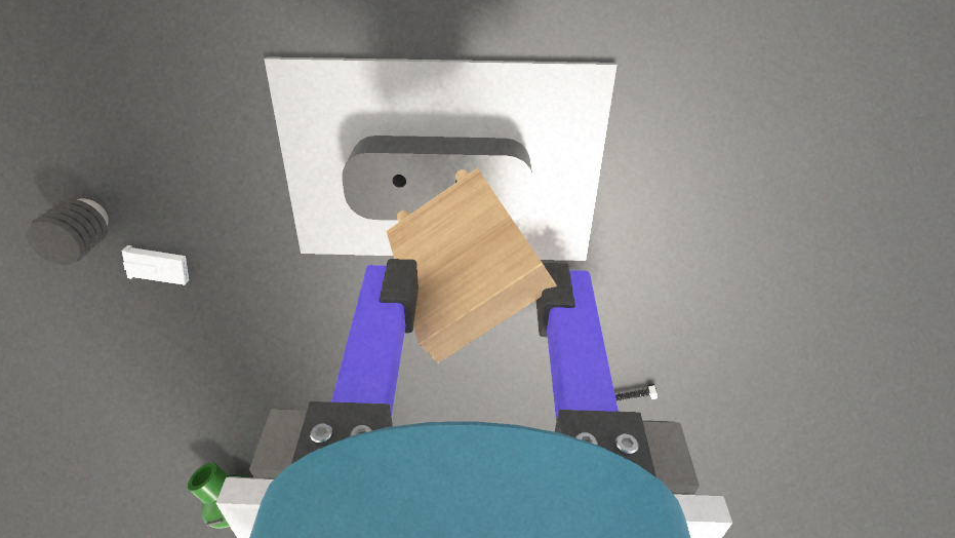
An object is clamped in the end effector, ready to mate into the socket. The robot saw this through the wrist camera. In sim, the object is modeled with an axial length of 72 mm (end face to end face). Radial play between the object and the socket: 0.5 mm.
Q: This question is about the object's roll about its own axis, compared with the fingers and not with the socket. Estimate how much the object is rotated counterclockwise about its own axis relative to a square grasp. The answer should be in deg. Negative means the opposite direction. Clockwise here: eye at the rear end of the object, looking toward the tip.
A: +32
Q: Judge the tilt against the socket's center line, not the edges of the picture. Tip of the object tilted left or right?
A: Left
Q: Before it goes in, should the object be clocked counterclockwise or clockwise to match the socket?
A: clockwise
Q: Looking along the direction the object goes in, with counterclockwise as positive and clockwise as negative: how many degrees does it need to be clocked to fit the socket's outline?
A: -32°
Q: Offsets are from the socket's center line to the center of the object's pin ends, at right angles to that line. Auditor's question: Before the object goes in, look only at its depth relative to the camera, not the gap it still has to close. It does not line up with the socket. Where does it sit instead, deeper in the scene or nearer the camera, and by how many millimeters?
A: Nearer the camera, 7 mm
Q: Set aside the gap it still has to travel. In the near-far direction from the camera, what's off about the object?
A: It's too near the camera.
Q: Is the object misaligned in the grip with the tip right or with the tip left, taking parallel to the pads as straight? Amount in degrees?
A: left, 17°
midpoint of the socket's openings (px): (430, 181)
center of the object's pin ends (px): (432, 195)
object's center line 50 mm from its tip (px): (466, 269)
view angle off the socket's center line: 25°
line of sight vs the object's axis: 29°
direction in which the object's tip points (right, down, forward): [-0.25, -0.56, 0.79]
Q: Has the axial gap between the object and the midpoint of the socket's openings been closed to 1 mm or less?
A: no
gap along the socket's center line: 26 mm
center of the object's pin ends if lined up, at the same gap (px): (425, 211)
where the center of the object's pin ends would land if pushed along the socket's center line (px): (437, 167)
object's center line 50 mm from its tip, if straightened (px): (418, 271)
